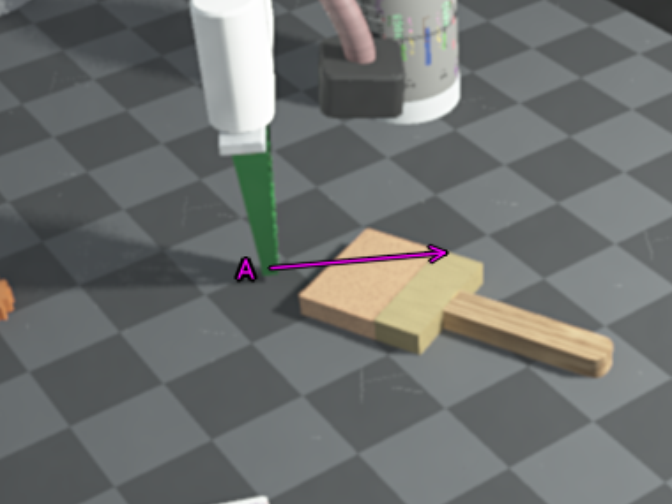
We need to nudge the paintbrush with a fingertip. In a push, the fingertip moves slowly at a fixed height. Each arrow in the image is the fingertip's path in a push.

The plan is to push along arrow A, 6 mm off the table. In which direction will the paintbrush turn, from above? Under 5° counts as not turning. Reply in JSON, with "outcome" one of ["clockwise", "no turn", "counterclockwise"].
{"outcome": "clockwise"}
